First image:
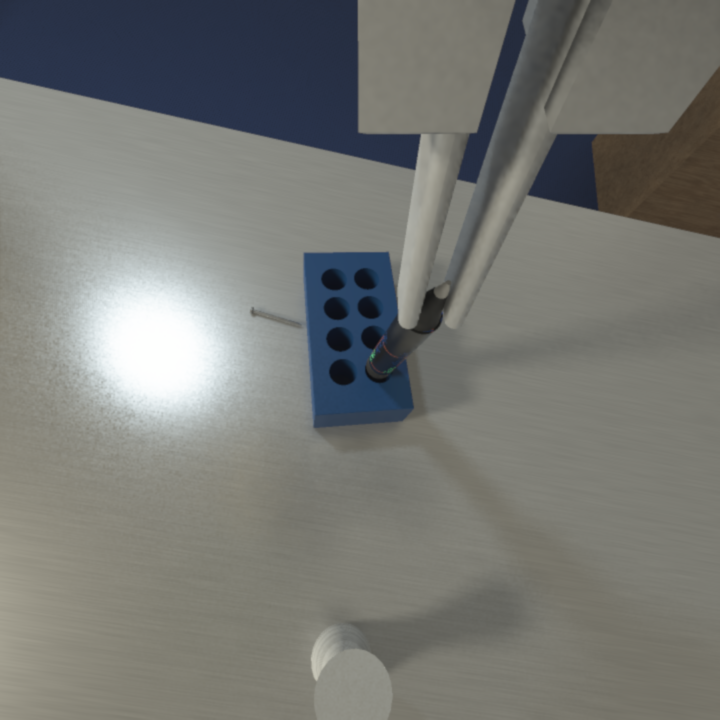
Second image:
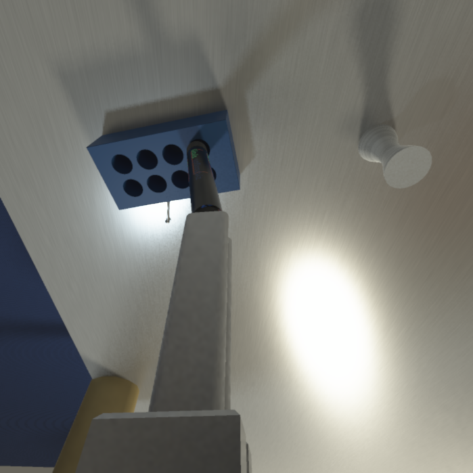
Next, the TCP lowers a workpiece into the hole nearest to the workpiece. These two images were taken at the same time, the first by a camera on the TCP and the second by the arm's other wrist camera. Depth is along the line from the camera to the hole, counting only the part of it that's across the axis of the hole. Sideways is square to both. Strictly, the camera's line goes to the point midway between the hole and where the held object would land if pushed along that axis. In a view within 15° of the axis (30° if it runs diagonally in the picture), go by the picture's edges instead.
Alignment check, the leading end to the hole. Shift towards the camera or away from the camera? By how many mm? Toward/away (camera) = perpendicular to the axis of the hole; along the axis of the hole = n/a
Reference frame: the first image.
1 mm towards
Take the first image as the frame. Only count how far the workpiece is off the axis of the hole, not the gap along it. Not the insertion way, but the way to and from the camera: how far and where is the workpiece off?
1 mm too far from the camera
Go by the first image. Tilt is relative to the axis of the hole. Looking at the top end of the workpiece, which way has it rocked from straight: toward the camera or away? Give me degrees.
Toward the camera, 10°
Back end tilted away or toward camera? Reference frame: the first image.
toward
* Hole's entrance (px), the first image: (378, 370)
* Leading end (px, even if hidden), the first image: (378, 366)
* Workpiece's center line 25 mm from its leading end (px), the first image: (388, 354)
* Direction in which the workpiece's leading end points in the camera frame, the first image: [-0.12, 0.21, 0.97]
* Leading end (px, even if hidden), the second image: (196, 150)
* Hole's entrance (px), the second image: (199, 149)
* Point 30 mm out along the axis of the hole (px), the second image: (192, 168)
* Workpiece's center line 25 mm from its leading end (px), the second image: (199, 165)
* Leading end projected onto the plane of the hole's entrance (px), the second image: (196, 150)
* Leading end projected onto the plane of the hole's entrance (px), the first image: (378, 366)
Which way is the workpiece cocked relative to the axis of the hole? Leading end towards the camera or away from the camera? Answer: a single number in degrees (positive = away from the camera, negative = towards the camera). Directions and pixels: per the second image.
5
